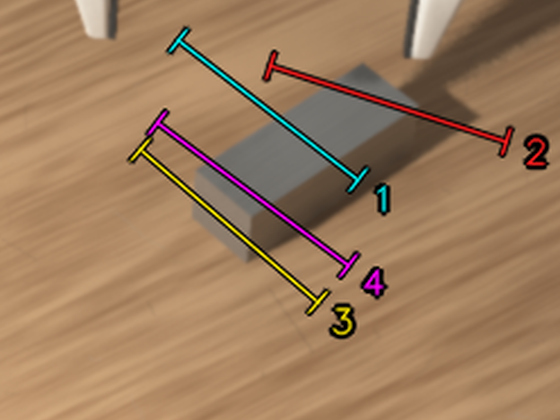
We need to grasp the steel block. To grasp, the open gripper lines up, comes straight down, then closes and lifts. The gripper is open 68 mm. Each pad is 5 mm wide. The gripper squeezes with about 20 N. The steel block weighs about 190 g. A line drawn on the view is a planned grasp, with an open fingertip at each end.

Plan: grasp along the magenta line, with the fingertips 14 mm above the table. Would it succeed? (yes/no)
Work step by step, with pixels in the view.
Open fingertips: (157, 122) and (348, 265)
Way in: clear.
The fingers overlap it by 4 mm from their tips.
Width at the pads: 20 mm
Once gripped, the pads press on it head-on.
Weight: about 190 g
Center of mass: (305, 161), 23 mm horizontally from the middle of where it's gripped
The pads can hold that.
Answer: yes
